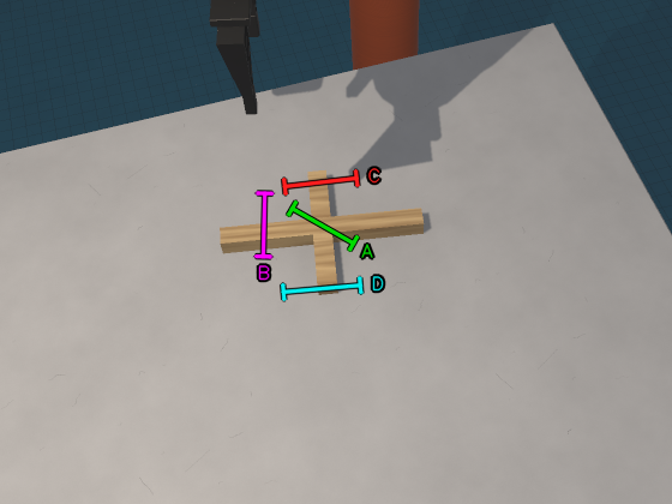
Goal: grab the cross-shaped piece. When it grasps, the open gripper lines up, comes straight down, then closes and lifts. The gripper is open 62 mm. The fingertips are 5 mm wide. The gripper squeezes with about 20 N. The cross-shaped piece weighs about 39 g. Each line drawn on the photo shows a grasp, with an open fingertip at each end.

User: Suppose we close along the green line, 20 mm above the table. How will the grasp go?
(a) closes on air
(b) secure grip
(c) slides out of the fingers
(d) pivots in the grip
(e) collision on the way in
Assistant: a
